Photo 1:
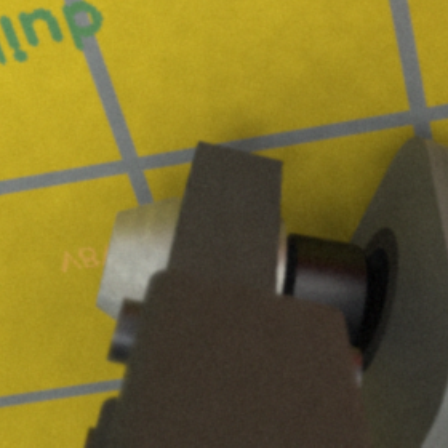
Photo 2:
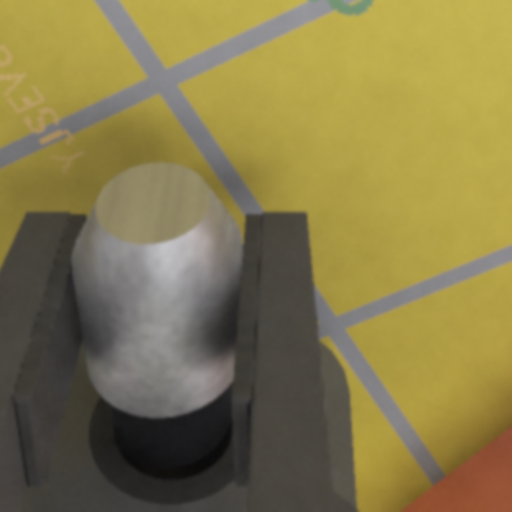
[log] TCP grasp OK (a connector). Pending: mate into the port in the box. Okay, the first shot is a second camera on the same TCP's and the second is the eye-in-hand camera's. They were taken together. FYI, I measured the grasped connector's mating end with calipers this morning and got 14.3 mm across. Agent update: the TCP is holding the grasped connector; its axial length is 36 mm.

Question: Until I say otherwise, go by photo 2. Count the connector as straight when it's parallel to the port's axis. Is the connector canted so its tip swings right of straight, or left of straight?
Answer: Right
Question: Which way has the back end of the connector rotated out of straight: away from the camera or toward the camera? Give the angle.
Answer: Toward the camera, 5°
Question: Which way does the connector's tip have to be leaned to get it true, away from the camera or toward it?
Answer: Toward
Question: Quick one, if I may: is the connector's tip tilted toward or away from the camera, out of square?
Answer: Away
